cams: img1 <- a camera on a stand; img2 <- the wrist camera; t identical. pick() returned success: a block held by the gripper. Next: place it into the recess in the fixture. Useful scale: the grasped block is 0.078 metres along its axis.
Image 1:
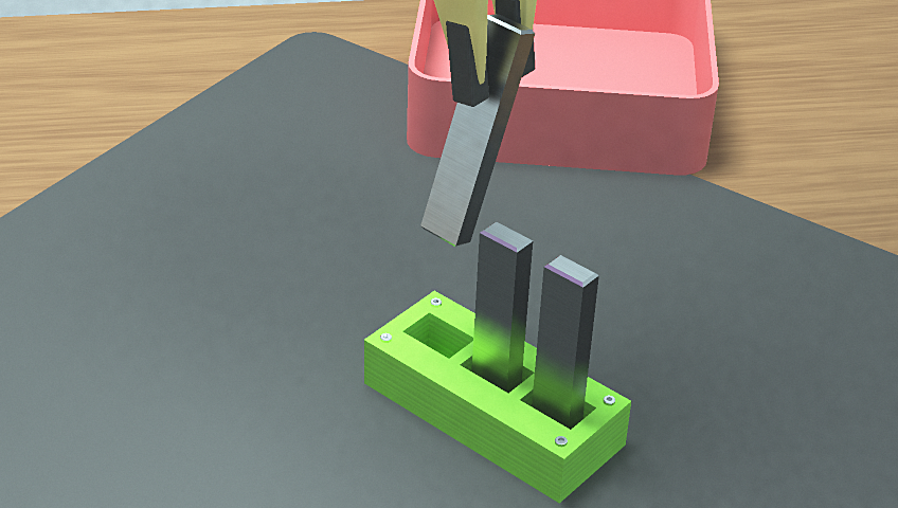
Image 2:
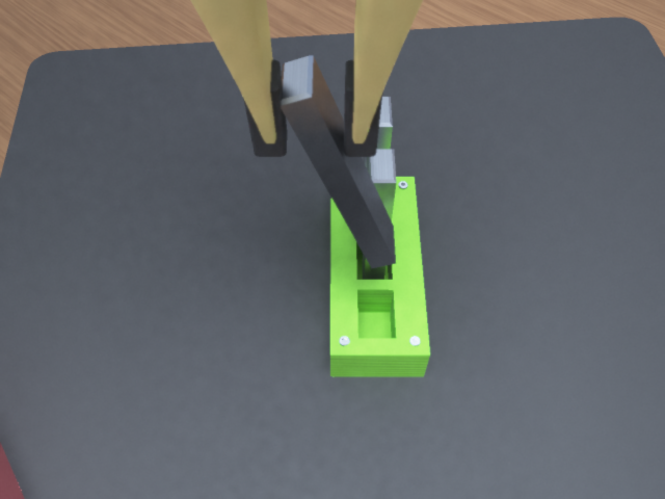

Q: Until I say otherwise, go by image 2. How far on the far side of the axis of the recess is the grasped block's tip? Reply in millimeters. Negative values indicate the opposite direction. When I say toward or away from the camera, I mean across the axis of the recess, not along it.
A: 0.8

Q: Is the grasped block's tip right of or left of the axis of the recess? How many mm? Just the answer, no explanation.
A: 0.1 mm left
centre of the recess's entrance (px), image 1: [439, 335]
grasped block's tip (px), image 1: [444, 236]
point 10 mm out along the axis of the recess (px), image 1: [439, 313]
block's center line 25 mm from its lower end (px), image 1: [465, 169]
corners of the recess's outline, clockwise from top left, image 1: [402, 331], [429, 312], [475, 338], [449, 358]
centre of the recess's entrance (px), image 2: [376, 313]
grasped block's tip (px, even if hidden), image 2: [383, 248]
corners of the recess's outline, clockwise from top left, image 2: [357, 289], [393, 289], [396, 338], [358, 338]
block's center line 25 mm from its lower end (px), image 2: [360, 204]
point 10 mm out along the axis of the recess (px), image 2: [377, 301]
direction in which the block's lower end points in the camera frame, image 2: [0.34, 0.55, 0.76]
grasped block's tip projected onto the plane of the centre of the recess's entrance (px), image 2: [376, 311]
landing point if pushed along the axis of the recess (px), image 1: [440, 336]

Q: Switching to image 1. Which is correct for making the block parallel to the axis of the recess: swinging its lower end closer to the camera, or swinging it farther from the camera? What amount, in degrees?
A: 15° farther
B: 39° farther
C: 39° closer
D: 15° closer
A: A
